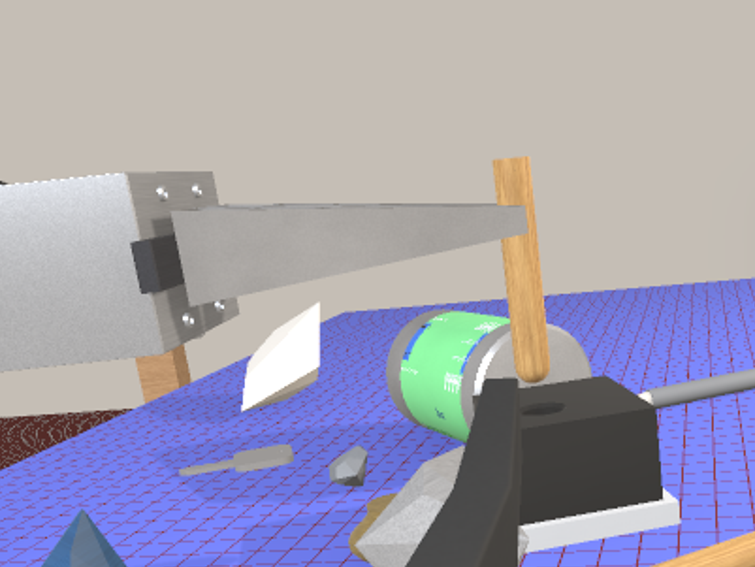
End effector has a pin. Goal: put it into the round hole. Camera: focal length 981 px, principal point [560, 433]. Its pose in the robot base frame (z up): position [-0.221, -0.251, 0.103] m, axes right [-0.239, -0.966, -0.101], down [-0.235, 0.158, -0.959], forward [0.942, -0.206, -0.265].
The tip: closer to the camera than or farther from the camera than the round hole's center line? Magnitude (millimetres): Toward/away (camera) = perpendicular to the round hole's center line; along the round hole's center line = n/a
Hard to tell from this view: probably between 1.0 mm farther and 13.0 mm farther. I'd look again from closer, or from another side.
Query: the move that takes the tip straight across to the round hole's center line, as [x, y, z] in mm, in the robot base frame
[-4.2, -0.8, 0.0]
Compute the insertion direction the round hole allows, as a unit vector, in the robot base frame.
[0.00, 0.00, -1.00]
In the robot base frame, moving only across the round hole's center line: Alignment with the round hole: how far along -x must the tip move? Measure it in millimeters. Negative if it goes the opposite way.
+4.2
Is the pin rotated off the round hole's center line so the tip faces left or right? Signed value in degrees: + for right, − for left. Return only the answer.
0
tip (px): [534, 382]
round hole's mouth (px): [541, 409]
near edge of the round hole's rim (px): [542, 414]
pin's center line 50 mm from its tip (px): [519, 239]
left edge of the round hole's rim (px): [520, 411]
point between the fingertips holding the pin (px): [526, 218]
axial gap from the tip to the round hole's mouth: 8.8 mm
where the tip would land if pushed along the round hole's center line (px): [537, 406]
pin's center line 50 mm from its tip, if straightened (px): [518, 239]
